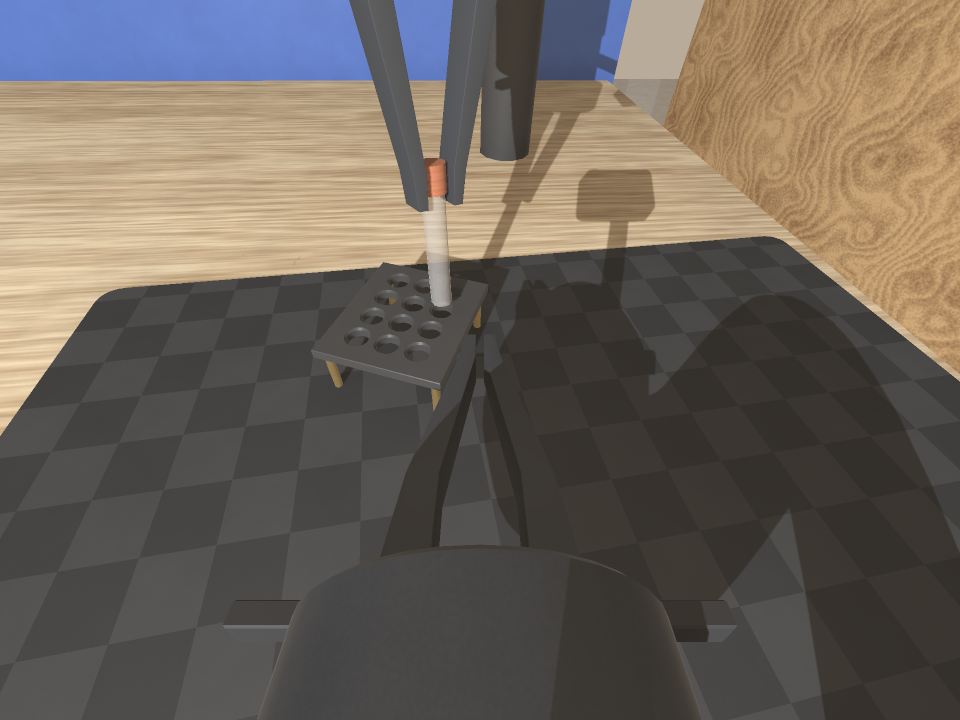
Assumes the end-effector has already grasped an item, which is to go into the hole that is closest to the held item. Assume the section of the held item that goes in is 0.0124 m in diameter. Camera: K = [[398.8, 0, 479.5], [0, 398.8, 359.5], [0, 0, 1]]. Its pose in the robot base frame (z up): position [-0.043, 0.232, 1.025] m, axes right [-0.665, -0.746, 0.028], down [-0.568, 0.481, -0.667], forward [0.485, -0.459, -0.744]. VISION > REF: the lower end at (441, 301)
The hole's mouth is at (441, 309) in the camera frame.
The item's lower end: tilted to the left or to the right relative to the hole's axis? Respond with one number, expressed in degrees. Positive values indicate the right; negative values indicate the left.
1

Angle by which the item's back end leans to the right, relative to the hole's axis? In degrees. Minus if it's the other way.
-1

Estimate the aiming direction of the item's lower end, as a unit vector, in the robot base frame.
[-0.12, 0.06, -0.99]

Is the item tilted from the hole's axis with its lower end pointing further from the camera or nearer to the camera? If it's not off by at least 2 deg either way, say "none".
Nearer

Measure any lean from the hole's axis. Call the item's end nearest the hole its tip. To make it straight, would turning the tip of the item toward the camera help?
No

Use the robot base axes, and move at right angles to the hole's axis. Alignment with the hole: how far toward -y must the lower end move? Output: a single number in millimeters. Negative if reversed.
0.2

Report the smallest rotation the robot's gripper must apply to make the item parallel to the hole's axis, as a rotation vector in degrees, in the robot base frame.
[-3, -7, 0]
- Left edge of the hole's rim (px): (431, 310)
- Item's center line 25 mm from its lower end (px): (438, 264)
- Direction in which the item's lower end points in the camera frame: [0.01, 0.75, 0.66]
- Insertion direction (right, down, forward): [-0.03, 0.67, 0.74]
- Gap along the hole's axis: 7.1 mm
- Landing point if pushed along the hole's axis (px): (442, 310)
